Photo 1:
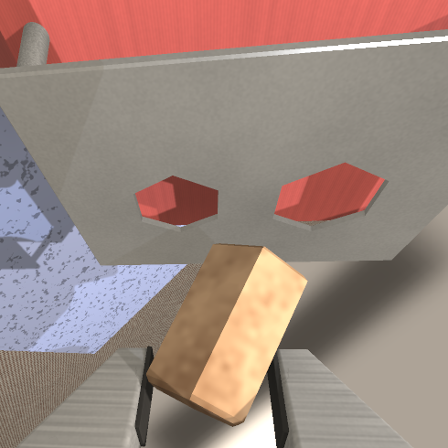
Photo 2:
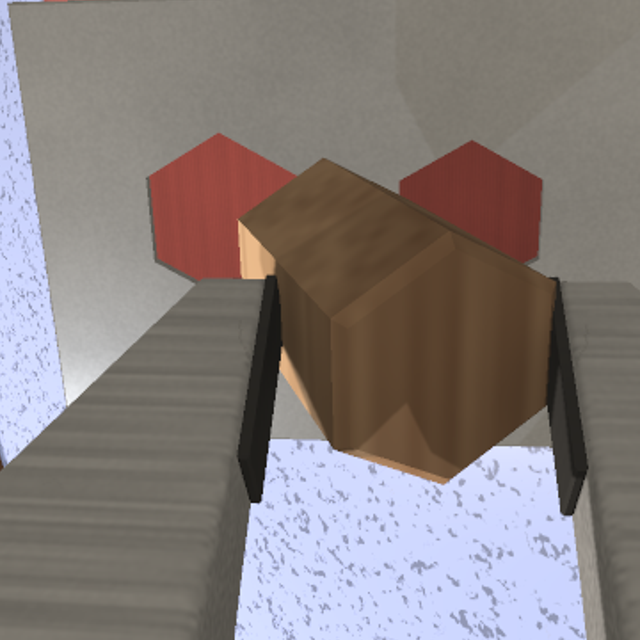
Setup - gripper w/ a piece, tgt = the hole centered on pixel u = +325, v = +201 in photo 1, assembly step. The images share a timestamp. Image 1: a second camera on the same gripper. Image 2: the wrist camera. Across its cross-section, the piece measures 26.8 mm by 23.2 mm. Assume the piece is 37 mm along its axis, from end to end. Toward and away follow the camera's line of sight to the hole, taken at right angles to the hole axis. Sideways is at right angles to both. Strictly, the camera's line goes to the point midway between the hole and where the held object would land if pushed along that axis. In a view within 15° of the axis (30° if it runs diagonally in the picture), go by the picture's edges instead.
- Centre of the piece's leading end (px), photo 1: [257, 270]
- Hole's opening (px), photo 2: [224, 220]
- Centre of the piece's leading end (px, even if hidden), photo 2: [323, 254]
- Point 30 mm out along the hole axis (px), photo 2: [174, 289]
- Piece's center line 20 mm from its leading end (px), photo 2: [381, 307]
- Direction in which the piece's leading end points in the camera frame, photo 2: [-0.31, -0.31, 0.90]
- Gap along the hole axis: 18 mm
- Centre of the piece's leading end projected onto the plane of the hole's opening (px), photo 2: [334, 216]
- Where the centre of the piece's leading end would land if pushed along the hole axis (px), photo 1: [255, 205]
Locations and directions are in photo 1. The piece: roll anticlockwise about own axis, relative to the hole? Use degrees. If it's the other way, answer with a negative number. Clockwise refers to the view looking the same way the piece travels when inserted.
0
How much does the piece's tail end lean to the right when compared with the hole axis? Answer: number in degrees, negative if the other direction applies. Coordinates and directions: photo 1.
-24
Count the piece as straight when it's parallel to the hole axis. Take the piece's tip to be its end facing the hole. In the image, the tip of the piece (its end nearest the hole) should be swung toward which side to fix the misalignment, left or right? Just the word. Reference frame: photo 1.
left
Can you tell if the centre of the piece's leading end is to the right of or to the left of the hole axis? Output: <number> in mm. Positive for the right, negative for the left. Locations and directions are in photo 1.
-17
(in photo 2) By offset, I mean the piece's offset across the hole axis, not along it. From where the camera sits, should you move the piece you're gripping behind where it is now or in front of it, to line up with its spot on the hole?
Behind
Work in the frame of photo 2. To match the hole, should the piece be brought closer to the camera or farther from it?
Farther
